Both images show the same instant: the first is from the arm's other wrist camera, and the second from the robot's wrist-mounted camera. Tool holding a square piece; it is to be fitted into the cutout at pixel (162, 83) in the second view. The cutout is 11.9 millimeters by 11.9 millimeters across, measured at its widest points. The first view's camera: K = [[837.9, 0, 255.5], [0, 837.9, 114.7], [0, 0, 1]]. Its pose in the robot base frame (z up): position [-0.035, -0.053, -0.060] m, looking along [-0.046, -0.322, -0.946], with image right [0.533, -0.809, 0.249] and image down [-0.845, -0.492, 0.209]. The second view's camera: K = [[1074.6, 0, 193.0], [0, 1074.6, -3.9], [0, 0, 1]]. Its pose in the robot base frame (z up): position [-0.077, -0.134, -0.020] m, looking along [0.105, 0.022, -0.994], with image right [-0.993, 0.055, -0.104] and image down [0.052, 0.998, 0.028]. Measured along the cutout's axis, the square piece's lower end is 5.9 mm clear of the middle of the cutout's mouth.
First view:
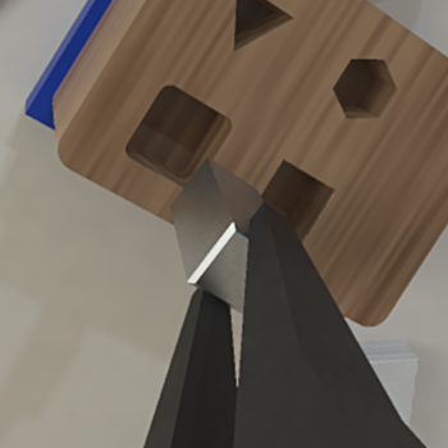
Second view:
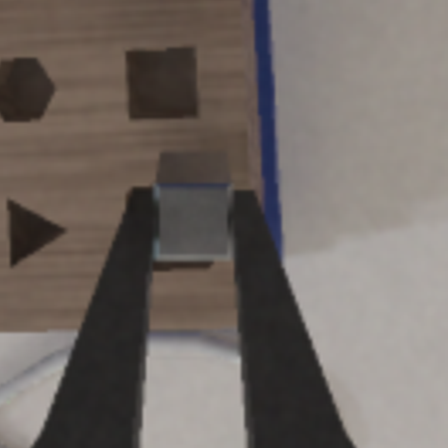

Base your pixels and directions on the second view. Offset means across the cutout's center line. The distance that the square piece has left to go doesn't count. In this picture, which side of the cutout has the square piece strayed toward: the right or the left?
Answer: It has strayed toward the right.
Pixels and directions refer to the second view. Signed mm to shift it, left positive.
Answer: 6 mm
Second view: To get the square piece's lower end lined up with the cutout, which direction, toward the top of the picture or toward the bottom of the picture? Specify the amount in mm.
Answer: Up, 15 mm
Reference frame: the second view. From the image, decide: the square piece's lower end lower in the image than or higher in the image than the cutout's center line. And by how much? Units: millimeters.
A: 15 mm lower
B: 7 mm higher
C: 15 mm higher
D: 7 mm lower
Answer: A
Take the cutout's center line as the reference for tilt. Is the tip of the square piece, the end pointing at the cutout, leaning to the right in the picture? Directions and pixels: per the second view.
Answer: No
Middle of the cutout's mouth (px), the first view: (292, 203)
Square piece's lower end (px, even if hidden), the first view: (213, 196)
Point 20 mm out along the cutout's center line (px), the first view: (328, 241)
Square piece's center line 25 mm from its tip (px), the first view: (238, 263)
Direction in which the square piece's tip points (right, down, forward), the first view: [-0.19, -0.29, 0.94]
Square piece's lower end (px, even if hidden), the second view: (193, 182)
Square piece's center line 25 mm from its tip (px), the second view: (193, 217)
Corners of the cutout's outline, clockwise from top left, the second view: (125, 50), (195, 47), (199, 117), (129, 120)
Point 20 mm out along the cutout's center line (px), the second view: (144, 98)
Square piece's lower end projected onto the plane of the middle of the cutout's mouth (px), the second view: (197, 175)
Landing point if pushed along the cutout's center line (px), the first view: (206, 186)
